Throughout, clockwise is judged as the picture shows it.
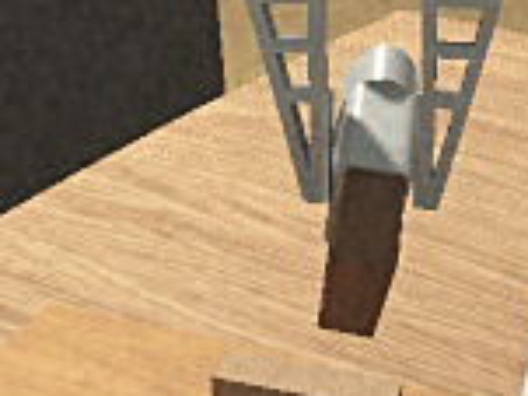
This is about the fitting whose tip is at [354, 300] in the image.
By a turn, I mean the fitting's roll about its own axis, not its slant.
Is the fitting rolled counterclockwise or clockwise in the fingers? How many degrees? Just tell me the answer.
11.5° clockwise
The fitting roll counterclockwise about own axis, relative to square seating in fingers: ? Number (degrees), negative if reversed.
-11.5
